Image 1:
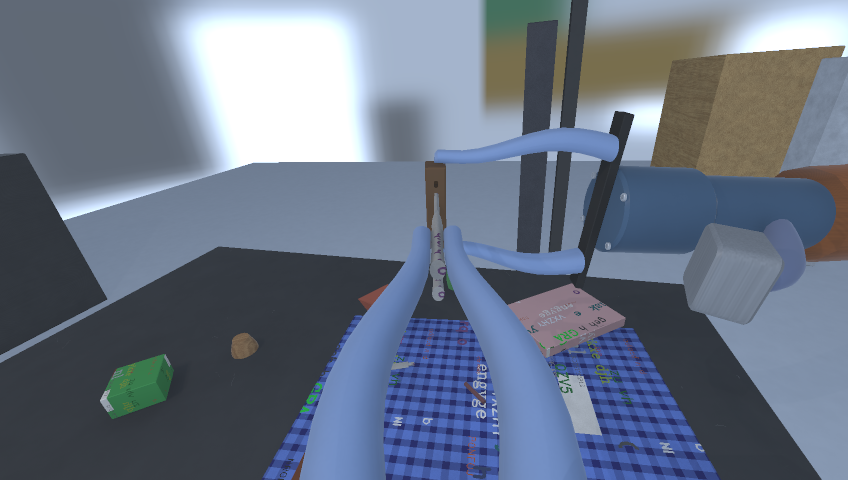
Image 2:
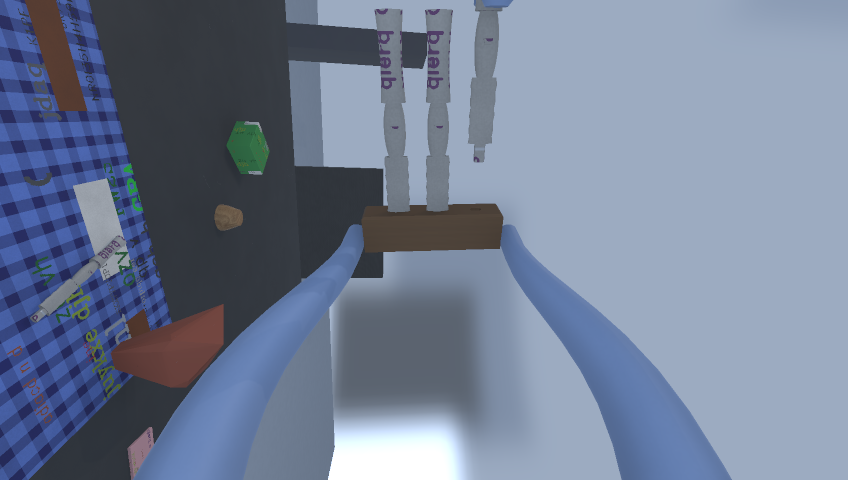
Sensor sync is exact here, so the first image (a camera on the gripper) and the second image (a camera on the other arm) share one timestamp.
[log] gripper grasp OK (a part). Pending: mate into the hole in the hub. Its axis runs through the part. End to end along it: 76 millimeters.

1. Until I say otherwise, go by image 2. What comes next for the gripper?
It's lined up and straight, so slide it straight in.
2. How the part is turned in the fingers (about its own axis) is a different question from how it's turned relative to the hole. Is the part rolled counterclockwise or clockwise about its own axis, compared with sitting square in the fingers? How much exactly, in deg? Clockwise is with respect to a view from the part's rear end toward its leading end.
Hard to tell from this view: probably between 11 degrees clockwise and 25 degrees counterclockwise. A closer look or another angle would help.
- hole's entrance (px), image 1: [436, 184]
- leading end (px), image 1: [436, 196]
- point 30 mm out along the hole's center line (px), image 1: [436, 202]
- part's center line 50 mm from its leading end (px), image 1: [437, 237]
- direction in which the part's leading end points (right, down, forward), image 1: [0.00, -0.48, 0.88]
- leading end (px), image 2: [478, 161]
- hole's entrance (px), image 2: [475, 209]
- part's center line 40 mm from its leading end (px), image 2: [486, 43]
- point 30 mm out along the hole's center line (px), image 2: [480, 135]
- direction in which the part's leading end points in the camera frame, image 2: [0.00, 0.88, 0.48]
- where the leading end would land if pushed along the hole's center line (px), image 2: [475, 209]
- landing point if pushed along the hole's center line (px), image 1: [436, 184]
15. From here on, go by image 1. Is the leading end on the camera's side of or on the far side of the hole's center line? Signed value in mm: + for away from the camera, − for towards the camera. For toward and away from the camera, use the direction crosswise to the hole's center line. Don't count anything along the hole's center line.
0
